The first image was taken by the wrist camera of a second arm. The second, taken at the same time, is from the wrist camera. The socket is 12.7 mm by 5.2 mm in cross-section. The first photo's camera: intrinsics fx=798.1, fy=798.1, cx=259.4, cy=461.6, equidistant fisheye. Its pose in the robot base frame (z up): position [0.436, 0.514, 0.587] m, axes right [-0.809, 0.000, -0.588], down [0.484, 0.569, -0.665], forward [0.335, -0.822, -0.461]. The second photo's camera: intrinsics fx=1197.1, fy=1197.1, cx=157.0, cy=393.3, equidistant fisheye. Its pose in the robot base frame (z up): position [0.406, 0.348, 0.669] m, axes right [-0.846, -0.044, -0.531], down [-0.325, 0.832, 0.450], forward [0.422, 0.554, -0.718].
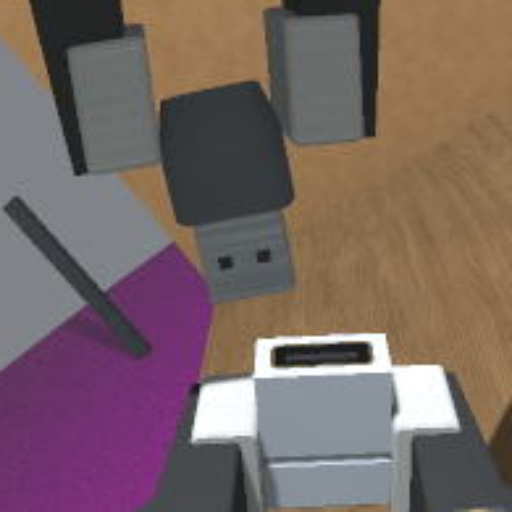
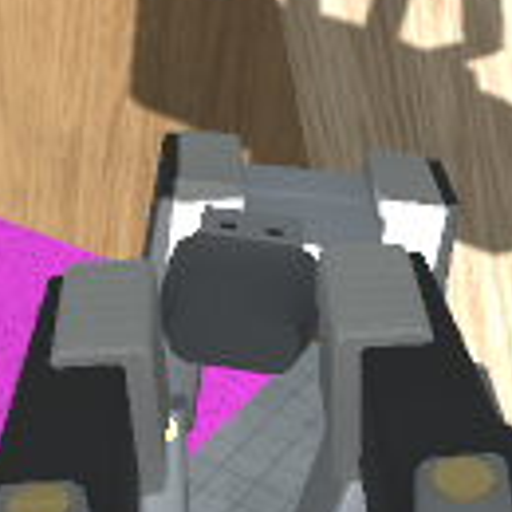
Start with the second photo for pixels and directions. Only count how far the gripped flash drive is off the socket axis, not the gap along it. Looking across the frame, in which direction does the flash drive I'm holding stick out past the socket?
To the left.
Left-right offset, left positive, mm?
6.3 mm
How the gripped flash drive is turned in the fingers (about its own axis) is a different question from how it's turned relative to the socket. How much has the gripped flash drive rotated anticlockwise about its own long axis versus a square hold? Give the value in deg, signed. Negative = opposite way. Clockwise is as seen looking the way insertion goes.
-11
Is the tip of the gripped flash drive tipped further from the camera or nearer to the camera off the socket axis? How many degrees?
Further, 8°
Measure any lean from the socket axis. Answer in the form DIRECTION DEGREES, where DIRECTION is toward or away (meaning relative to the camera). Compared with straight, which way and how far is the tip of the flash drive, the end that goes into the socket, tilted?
away 8
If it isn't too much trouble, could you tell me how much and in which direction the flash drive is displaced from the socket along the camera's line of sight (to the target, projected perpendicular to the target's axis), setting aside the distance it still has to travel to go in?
11.7 mm toward the camera
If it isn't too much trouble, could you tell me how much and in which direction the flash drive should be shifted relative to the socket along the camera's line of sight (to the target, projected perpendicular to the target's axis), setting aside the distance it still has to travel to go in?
11.7 mm away from the camera
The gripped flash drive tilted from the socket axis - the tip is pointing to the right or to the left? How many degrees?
Right, 5°
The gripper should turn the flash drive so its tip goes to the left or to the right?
So the tip goes to the left.
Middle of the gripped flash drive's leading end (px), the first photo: (254, 292)
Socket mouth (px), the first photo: (321, 354)
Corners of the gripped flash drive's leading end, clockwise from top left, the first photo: (214, 294), (296, 280), (295, 290), (211, 305)
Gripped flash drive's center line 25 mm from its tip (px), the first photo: (215, 120)
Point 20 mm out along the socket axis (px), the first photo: (314, 213)
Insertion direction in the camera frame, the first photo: [0.09, 0.78, 0.61]
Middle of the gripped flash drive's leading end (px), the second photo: (251, 228)
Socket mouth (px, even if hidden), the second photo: (310, 281)
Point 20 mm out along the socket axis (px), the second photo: (325, 374)
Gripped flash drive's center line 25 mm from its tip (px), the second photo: (236, 322)
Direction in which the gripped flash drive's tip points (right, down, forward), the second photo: [0.13, -0.50, 0.86]
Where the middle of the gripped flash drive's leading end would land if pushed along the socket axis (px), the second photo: (249, 208)
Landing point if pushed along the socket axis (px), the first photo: (257, 323)
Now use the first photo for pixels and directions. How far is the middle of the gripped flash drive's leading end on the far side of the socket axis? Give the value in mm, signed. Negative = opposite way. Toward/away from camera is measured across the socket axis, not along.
10.1
